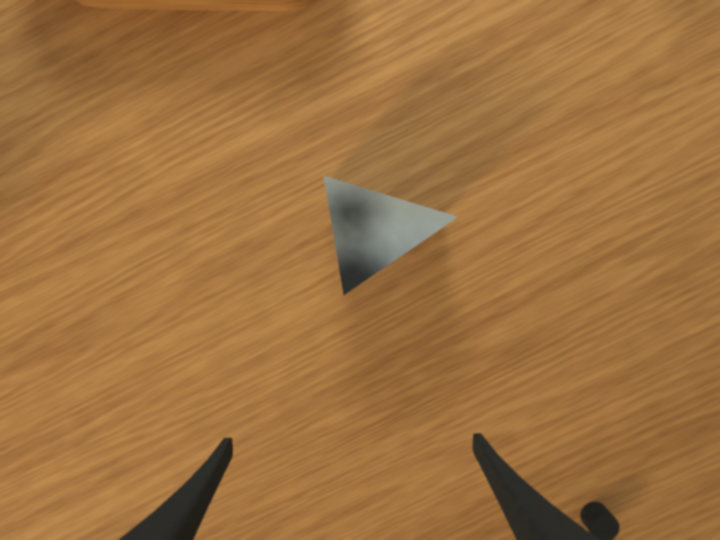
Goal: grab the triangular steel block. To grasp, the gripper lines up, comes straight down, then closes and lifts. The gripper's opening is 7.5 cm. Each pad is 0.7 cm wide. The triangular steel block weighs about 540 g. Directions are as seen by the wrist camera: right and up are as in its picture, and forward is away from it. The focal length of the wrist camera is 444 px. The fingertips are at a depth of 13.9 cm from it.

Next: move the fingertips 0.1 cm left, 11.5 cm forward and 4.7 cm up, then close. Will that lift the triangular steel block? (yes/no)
no
